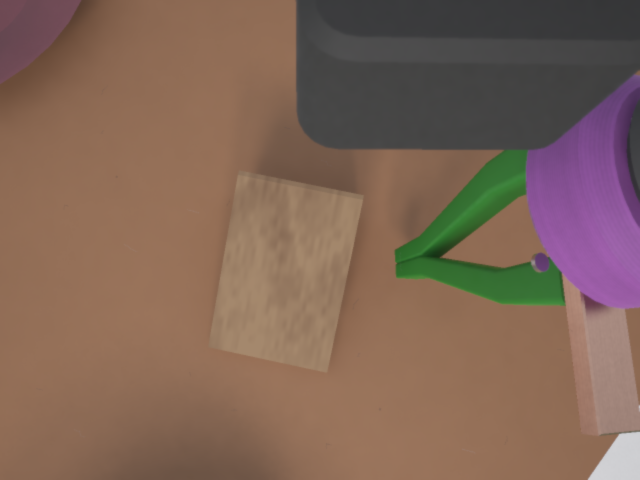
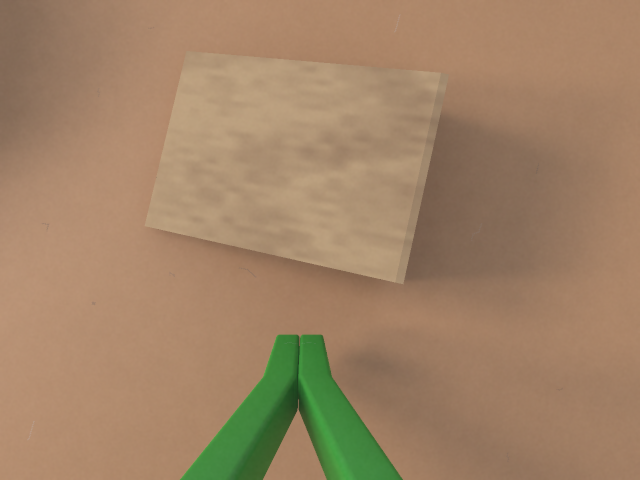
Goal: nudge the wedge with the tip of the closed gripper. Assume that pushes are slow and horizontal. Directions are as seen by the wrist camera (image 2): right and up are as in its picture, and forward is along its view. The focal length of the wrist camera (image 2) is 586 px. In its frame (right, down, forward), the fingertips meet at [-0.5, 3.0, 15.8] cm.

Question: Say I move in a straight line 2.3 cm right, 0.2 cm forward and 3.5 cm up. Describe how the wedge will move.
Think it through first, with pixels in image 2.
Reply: The push goes from [300, 352] to [385, 221].
In image 2, it goes mostly up.
The center of mass is at [320, 168].
The push's line passes right of the center of mass.
Pushing up, right of the center of mass, turns it counterclockwise.
Answer: It slides, and turns counterclockwise by about 25° (seen from above).
